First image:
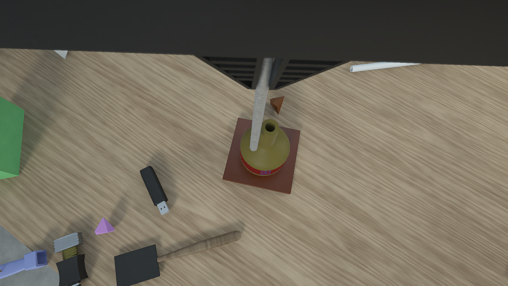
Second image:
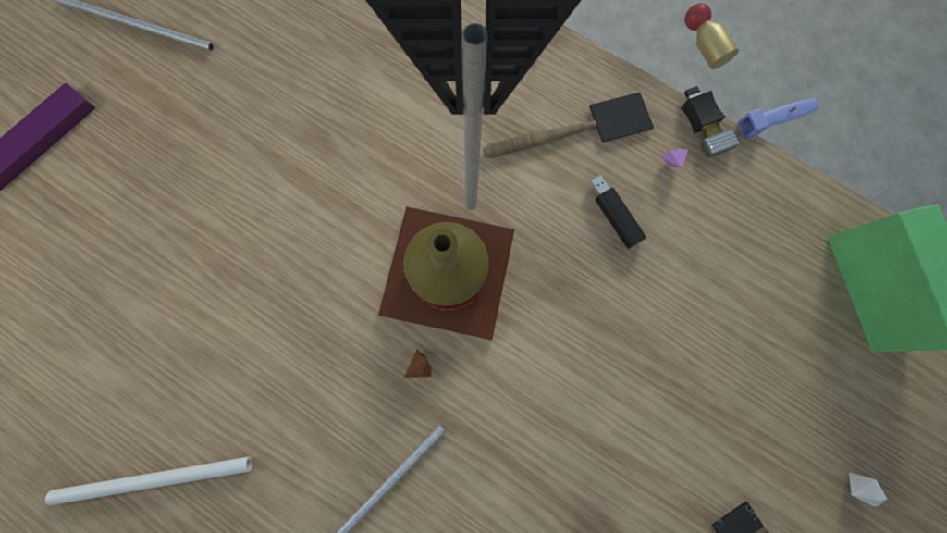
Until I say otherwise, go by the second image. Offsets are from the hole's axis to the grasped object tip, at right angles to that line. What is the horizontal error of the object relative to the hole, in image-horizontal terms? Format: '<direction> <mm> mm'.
right 16 mm
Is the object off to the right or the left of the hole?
It's off to the right.
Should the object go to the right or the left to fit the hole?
It should go to the left.
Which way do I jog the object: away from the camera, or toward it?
toward
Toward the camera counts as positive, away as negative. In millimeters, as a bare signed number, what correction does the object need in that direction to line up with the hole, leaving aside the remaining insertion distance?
19
